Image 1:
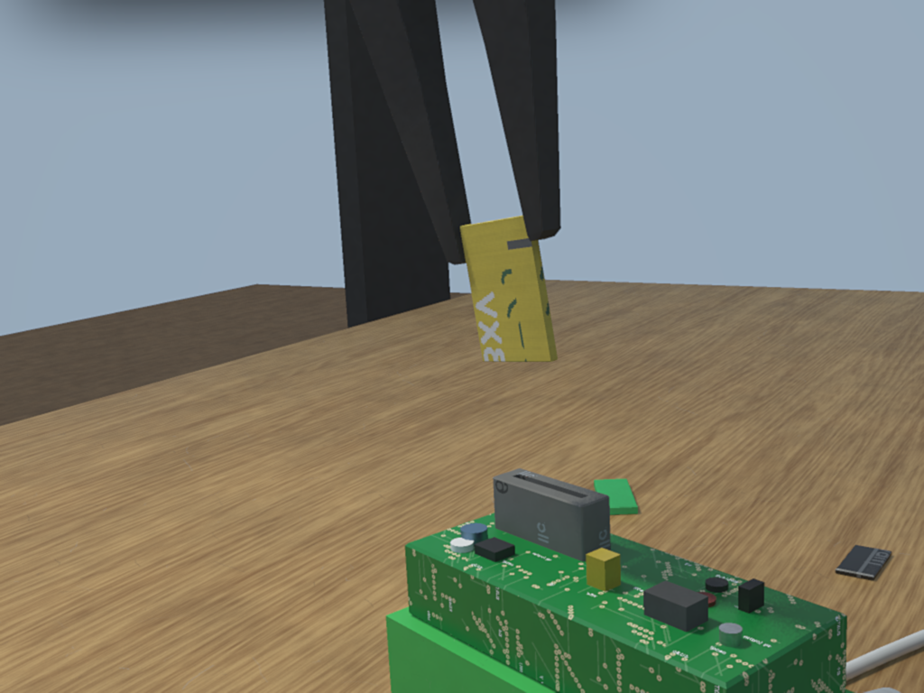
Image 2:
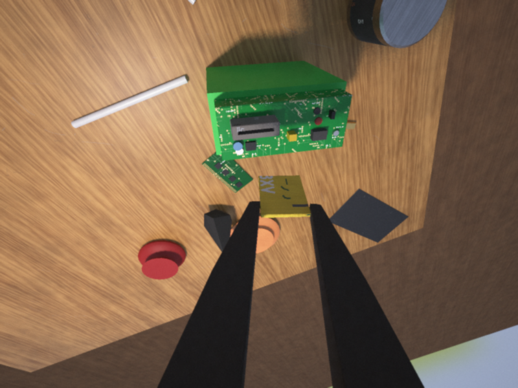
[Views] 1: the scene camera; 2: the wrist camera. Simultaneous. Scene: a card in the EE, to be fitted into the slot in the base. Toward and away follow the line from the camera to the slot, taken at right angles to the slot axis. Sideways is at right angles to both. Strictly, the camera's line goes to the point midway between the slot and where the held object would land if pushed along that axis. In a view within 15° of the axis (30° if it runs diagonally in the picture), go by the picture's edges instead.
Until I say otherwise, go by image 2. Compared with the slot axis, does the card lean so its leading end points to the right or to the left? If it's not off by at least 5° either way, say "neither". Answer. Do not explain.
right
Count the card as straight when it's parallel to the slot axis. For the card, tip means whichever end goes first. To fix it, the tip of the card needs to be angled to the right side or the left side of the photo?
It needs to be angled to the left side.
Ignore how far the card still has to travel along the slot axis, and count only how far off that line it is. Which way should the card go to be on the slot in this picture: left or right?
left
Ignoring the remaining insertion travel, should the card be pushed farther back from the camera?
No.
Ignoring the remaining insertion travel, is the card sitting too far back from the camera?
Yes.
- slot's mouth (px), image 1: [549, 485]
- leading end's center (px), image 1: [519, 360]
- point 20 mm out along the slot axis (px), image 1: [546, 406]
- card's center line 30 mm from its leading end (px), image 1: [497, 228]
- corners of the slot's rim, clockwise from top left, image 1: [511, 476], [519, 473], [588, 495], [581, 498]
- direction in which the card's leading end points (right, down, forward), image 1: [0.17, 0.98, 0.11]
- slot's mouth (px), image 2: [256, 131]
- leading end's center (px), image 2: [278, 176]
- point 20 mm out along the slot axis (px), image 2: [262, 144]
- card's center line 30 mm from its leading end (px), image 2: [285, 213]
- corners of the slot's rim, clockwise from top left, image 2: [237, 131], [274, 127], [274, 131], [238, 135]
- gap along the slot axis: 35 mm
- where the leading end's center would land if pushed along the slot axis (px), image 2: [266, 150]
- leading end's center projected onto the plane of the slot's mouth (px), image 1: [525, 507]
